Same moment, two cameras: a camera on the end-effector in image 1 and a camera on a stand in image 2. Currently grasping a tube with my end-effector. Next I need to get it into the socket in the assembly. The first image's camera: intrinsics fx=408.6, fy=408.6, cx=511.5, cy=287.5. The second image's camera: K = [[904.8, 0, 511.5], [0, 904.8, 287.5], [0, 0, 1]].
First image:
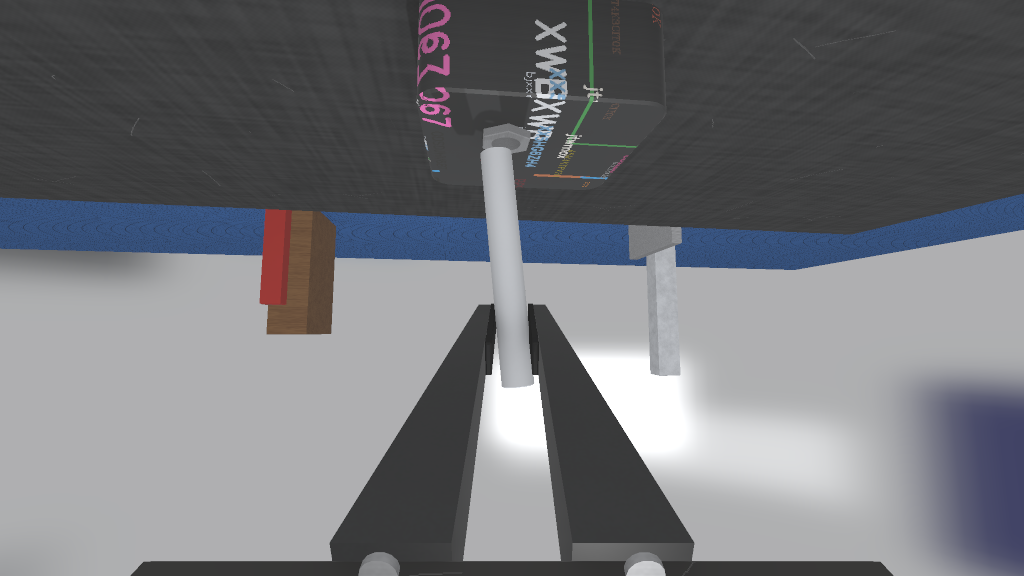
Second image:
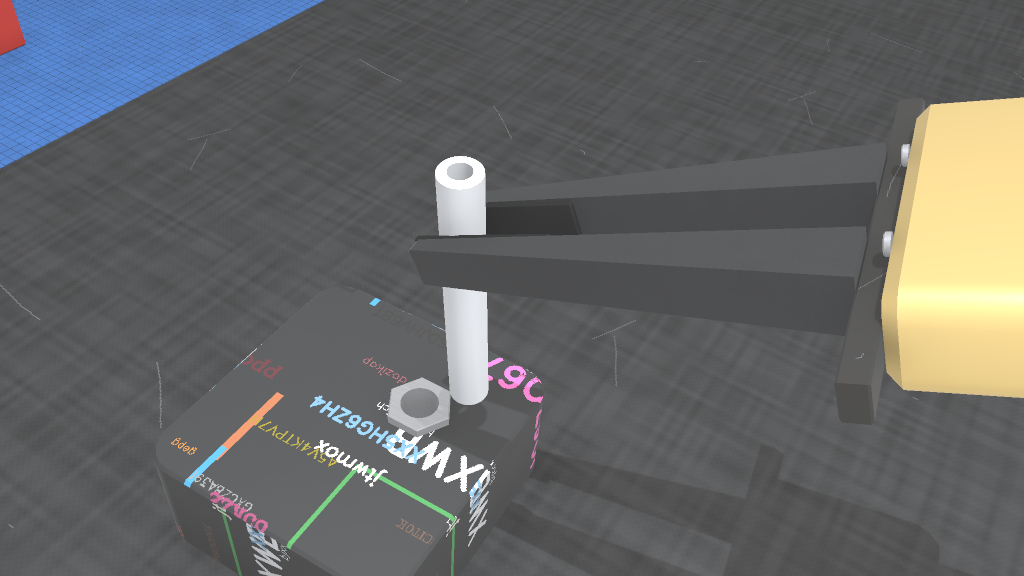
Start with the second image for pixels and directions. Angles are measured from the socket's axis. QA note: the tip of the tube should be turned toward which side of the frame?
Left
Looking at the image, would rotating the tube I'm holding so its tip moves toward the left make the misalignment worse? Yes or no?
No
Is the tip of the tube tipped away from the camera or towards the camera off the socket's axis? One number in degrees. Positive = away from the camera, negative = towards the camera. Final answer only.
5
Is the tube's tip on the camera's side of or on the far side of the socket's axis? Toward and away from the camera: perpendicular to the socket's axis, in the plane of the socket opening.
camera's side
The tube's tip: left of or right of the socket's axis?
right
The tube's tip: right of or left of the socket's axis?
right
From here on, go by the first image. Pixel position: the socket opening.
(505, 144)
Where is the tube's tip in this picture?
(495, 153)
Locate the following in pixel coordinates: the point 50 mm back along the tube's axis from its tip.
(507, 274)
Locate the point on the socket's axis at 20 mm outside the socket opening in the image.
(505, 187)
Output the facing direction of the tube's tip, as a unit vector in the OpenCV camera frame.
[-0.10, -0.99, 0.09]
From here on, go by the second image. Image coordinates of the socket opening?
(419, 402)
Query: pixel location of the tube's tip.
(469, 389)
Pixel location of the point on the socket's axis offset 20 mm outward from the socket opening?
(419, 363)
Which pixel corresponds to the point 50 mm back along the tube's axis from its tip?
(464, 287)
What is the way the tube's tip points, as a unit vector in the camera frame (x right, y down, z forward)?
[-0.01, 0.67, 0.74]
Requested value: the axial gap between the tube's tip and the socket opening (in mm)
11.9 mm
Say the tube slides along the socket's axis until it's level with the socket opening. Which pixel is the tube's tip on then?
(468, 411)
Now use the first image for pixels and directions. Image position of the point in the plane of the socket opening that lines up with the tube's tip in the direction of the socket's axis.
(496, 126)
